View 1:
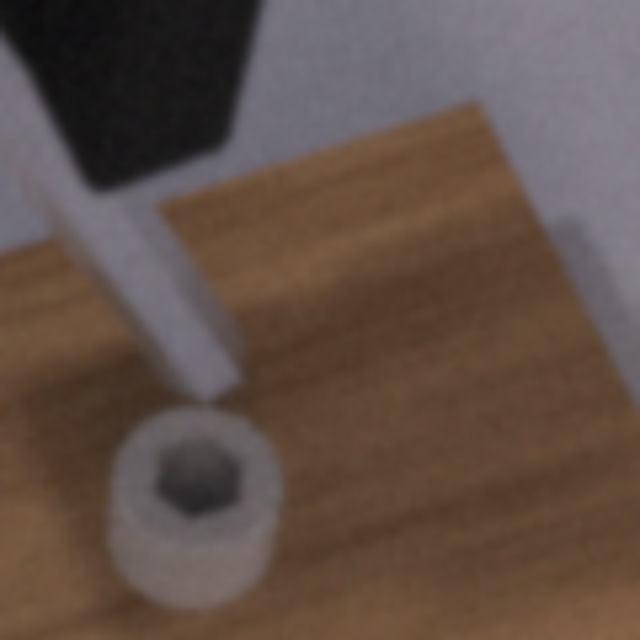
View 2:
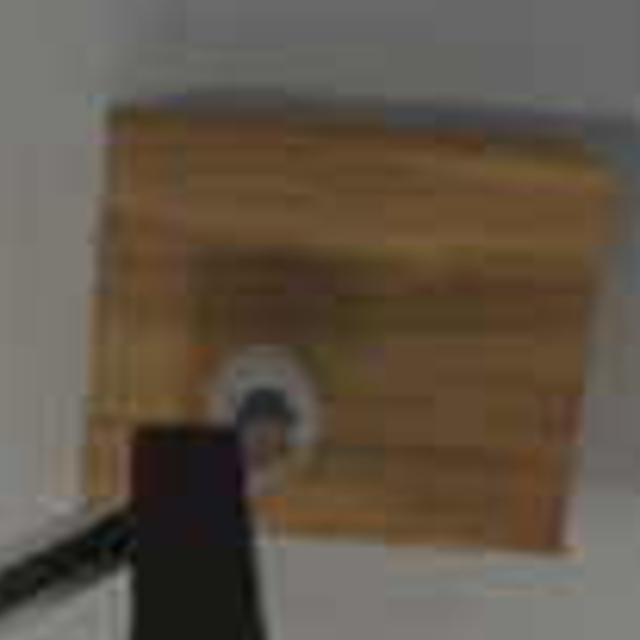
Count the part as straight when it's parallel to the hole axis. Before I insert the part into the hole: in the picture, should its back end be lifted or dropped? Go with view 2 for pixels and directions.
Dropped

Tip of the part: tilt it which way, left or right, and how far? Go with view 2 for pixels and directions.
21° to the left

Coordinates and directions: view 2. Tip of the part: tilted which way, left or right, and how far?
21° to the right

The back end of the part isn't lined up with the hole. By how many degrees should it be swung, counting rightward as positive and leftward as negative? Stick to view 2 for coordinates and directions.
+21°
